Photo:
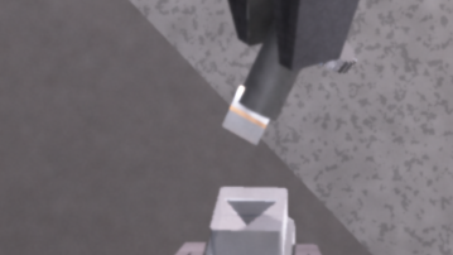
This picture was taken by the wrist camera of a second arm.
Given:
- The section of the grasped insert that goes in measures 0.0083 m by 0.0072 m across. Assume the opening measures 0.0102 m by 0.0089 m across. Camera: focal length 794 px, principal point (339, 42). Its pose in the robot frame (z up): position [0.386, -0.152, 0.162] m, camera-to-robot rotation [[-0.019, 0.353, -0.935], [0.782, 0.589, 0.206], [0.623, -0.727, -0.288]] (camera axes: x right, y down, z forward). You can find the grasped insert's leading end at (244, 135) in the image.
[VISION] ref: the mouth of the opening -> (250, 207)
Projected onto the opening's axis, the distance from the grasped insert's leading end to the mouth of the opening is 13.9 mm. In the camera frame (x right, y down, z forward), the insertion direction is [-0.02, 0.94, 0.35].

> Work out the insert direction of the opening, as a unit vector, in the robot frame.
[0.00, 0.61, -0.79]
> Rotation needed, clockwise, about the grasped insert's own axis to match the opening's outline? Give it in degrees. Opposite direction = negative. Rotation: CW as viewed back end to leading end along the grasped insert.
36
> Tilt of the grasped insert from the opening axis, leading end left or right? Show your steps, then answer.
Leading end at (244, 135)
10 mm back along its center line: (266, 89)
If it were straight, that would be at (242, 88)
The difference has a component of 23.2 px right
At about 5.24 px/mm, that's 23.2 / 5.24 = 4.4 mm
Its back end leans asin(4.4 / 10) = 26° that way, so its leading end points left
Final answer: left
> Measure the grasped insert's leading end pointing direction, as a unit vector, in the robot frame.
[0.29, 0.20, -0.93]
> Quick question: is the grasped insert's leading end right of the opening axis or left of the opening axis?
left
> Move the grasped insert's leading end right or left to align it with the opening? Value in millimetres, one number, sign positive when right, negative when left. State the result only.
0.8
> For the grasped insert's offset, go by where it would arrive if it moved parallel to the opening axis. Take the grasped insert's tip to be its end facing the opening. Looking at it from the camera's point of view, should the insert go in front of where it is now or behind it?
front
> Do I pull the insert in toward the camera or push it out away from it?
Pull it in toward the camera, 3.8 mm.
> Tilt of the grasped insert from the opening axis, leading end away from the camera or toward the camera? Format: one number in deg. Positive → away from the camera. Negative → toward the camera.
-15
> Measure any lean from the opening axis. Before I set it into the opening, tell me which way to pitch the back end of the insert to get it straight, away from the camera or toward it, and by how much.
Toward the camera by 15°
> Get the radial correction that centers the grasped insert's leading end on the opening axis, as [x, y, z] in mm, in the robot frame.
[3.6, 1.1, 0.8]
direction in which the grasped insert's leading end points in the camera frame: [-0.43, 0.90, 0.04]
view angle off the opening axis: 58°
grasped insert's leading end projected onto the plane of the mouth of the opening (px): (245, 197)
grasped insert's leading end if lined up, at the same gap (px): (248, 144)
